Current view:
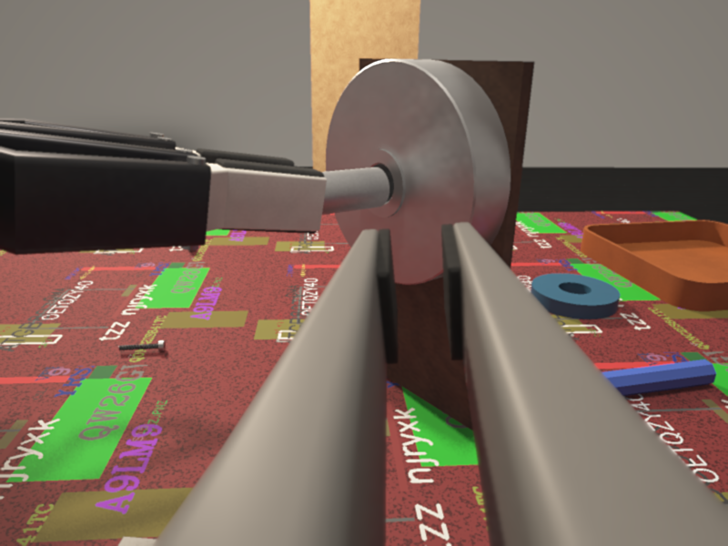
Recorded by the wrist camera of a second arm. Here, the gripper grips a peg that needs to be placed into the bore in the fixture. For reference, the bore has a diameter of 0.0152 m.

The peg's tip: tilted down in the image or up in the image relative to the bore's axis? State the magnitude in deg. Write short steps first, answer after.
Tip at [376, 187]
20 mm back along its center line: [333, 192]
If it were straight, that would be at [333, 194]
The difference has a component of 2.0 px up in the image
At about 2.84 px/mm, that's 2.0 / 2.84 = 0.7 mm
Its tail end leans asin(0.7 / 20) = 2° that way, so its tip points down in the image
So: 2° down
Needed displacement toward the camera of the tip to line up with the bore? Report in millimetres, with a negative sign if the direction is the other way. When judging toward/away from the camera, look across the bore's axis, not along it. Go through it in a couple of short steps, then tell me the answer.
Tip at [376, 187], bore at [379, 183]
Gap along the axis ≈ 4.9 mm
Pushed straight in, it lands at [386, 185]
Its miss has a component of 6.3 px toward the camera
Scale that way ≈ 1.69 px/mm
Offset = 6.3 / 1.69 = 3.7 mm
So: -3.7
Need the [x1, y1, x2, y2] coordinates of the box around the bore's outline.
[367, 163, 392, 203]
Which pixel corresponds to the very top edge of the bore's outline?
[376, 164]
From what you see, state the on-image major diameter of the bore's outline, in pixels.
40
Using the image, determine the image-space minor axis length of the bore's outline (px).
25
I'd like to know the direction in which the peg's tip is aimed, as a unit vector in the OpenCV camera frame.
[0.79, -0.18, 0.59]
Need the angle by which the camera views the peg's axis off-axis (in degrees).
51
